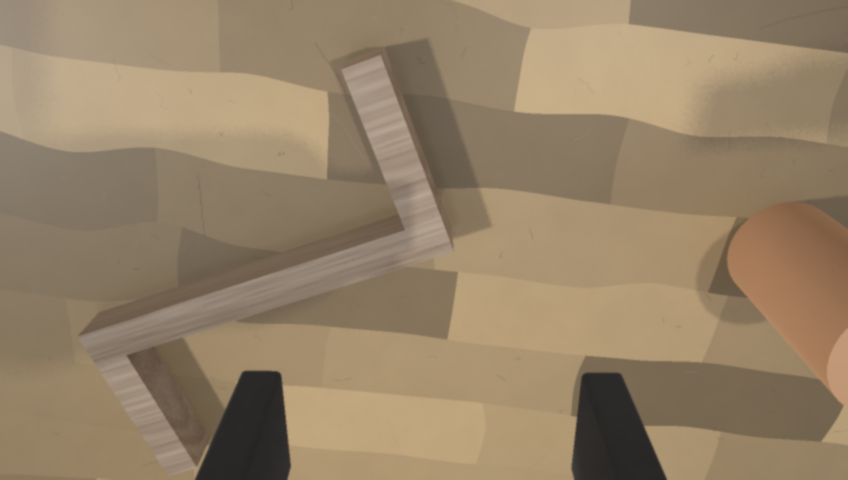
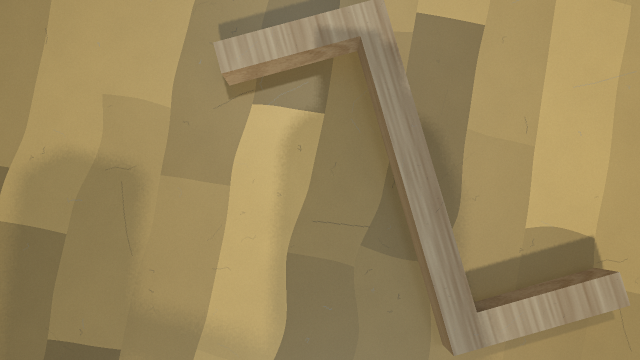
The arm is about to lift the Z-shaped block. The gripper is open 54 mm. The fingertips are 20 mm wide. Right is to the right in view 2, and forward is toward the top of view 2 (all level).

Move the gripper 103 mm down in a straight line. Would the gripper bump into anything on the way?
No.
